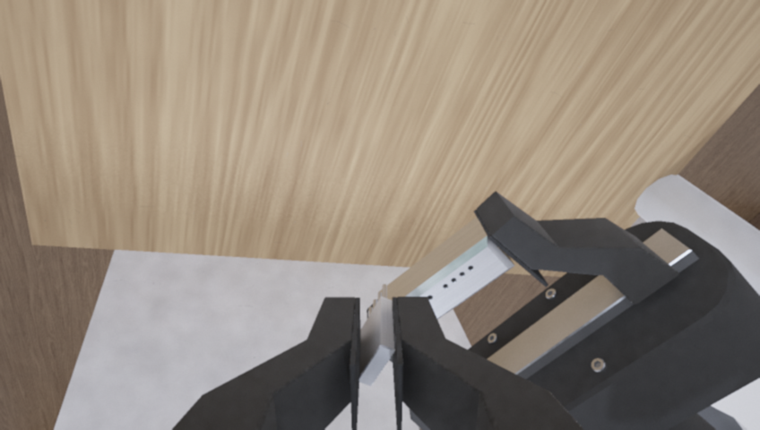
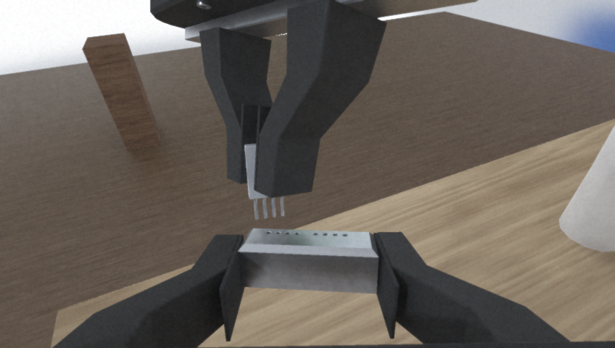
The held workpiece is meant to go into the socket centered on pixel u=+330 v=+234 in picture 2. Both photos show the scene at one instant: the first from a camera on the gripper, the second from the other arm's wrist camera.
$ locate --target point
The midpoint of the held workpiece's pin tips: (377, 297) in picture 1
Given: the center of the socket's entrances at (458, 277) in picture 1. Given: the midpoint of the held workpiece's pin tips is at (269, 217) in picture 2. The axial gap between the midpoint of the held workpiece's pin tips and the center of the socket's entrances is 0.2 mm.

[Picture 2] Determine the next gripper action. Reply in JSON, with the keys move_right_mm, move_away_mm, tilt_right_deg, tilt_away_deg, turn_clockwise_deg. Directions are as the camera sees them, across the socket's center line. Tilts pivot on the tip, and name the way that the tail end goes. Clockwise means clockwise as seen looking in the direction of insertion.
{"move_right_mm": 22.7, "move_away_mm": -15.6, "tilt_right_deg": 1, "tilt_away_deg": -1, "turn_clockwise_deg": 21}

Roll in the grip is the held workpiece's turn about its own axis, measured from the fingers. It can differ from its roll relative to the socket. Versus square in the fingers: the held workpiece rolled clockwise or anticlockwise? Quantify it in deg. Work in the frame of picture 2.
26° clockwise

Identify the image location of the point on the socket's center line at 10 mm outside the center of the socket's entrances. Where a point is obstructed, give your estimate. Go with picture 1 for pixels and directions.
(464, 296)

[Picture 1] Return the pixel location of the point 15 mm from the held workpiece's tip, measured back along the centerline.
(376, 328)

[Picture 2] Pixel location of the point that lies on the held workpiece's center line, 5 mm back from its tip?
(269, 205)

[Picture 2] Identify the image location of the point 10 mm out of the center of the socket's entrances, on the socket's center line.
(330, 208)

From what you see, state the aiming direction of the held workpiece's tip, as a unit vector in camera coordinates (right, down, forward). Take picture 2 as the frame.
[0.03, 0.96, 0.28]

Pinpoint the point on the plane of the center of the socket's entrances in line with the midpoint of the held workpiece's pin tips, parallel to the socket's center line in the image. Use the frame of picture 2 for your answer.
(269, 217)

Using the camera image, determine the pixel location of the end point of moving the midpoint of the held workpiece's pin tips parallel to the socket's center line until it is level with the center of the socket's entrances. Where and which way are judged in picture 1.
(377, 296)
